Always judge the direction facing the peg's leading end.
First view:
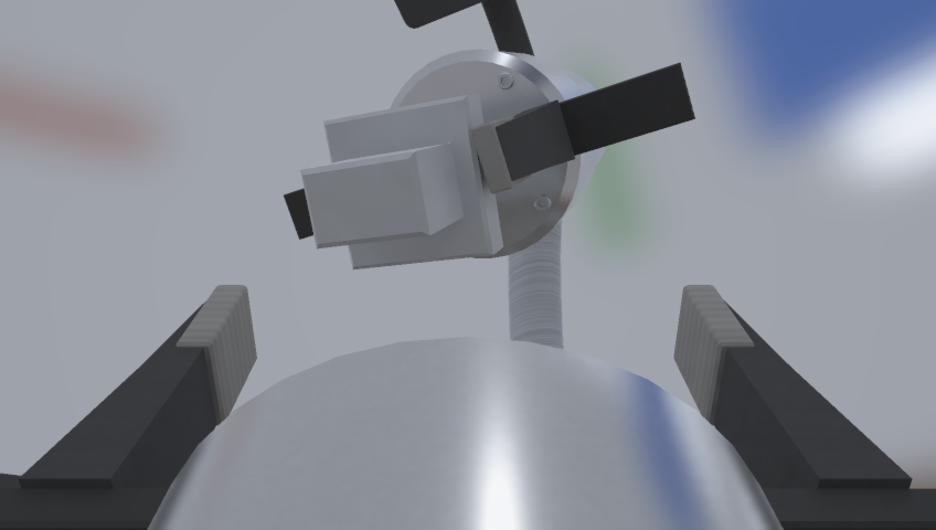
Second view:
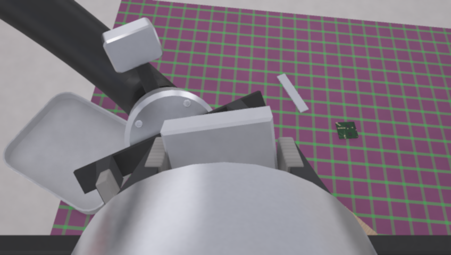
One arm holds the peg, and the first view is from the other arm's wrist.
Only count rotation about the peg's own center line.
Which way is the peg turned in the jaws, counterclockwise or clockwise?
clockwise
